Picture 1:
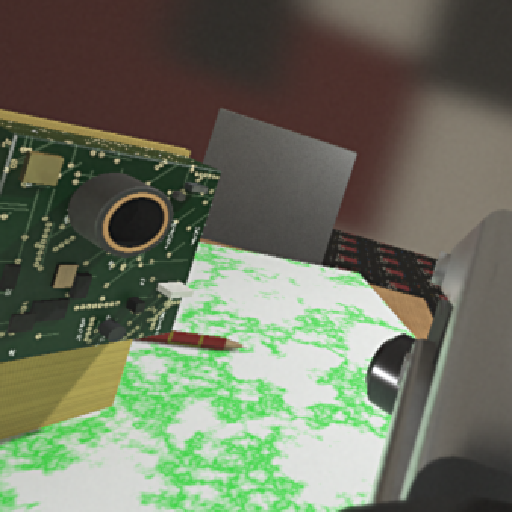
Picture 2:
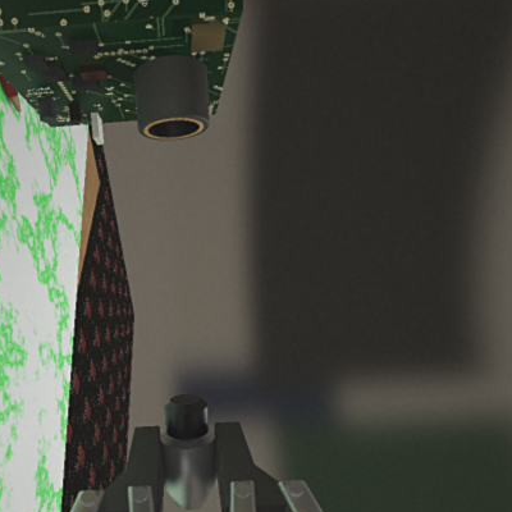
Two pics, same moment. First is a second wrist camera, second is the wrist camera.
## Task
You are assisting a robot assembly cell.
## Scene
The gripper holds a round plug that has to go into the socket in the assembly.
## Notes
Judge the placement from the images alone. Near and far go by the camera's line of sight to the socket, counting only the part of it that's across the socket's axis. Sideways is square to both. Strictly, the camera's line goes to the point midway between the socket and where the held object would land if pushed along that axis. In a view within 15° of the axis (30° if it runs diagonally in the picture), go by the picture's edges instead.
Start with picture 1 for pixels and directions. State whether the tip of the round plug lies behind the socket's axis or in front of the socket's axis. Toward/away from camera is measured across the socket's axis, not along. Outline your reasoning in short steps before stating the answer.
Picture 1: tip at [381, 362], socket at [137, 222]
Picture 2: tip at [185, 399], socket at [173, 129]
Let g be the gap along the axis, d the offset away from picture 1's camera, and s the offset downward in picture 1
s ≈ -0.1 mm
In picture 1 it looks 54.0 mm out along the axis: 0.58 g + 0.81 d = 54.0
In picture 2 it looks 84.6 mm out along the axis: 0.95 g + 0.27 d - 0.13 s = 84.6
Solving: g = 88.0 mm, d = 3.7 mm
Final answer: Behind
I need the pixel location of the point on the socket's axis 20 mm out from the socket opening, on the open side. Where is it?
[178, 246]
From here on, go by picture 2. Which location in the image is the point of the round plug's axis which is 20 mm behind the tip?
[188, 451]
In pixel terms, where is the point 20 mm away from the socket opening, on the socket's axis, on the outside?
[177, 197]
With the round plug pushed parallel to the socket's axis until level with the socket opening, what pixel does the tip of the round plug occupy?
[169, 133]
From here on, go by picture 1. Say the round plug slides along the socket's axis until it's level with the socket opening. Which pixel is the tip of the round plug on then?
[146, 227]
